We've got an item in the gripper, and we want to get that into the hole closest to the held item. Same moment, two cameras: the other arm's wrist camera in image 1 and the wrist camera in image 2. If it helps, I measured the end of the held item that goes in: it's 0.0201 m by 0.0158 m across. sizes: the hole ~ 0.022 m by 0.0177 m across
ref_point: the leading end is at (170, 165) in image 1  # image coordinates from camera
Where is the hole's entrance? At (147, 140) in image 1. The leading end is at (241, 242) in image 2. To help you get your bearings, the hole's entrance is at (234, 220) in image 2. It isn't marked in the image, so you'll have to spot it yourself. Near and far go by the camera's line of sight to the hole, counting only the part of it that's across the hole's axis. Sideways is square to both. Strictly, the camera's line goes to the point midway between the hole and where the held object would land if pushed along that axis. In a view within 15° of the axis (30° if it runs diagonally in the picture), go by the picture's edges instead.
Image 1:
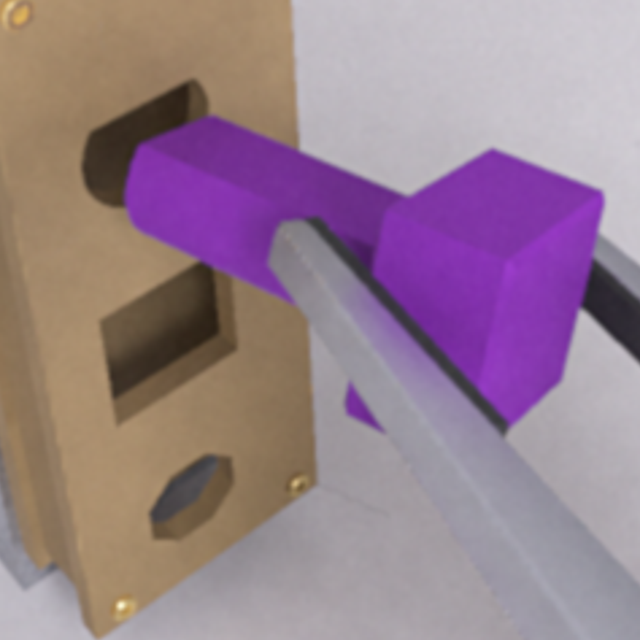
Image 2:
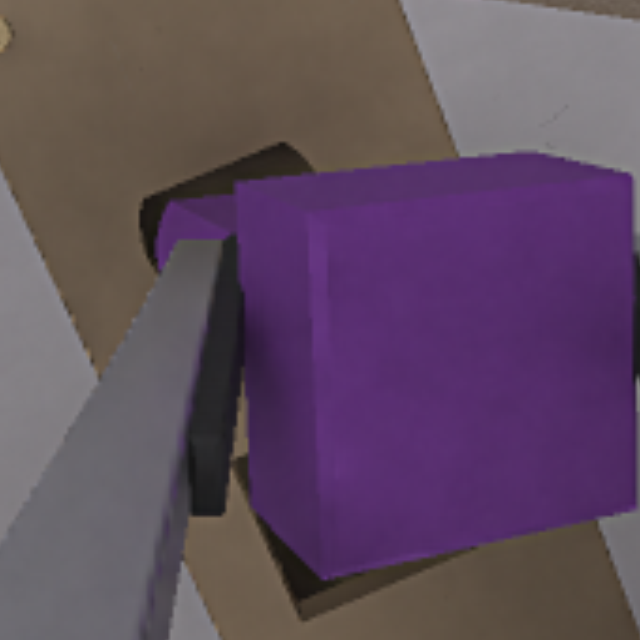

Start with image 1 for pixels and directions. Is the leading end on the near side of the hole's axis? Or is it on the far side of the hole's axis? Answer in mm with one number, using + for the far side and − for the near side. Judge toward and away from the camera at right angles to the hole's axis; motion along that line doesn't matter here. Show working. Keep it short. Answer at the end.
Image 1: leading end at (170, 165), hole at (147, 140)
Image 2: leading end at (241, 242), hole at (234, 220)
Let g be the gap along the axis, d the offset away from image 1's camera, and s the offset downward in image 1
s ≈ 0.6 mm
In image 1 it looks 4.7 mm out along the axis: 0.75 g + 0.66 d = 4.7
In image 2 it looks 0.1 mm across the axis (right is positive): 0.63 d - 0.77 s = 0.1
Solving: g = 5.5 mm, d = 0.9 mm
=> +0.9

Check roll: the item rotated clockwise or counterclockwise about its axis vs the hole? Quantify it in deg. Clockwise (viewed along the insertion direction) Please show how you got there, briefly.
Across its leading end, its midline runs from (162, 215) to (177, 113)
Matched to the hole, that would run from (175, 207) to (165, 121)
So it's rolled about 20° clockwise
=> 20° clockwise

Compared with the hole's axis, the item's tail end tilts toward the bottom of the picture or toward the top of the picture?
Up

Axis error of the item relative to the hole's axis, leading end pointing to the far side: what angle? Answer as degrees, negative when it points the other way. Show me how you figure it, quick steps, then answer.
If it were straight, the item would be seen about 50° from end-on
It's seen about 59° from end-on
Its tail end leans 59 - 50 = 9° to the far side, so its leading end points to the near side
=> -9
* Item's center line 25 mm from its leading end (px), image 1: (319, 231)
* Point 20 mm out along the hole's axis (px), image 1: (233, 213)
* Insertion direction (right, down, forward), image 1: [-0.64, -0.43, 0.64]
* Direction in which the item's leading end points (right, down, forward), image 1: [-0.83, -0.30, 0.47]
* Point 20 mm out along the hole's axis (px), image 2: (248, 274)
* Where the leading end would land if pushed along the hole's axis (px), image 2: (238, 228)
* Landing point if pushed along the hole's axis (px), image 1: (147, 146)
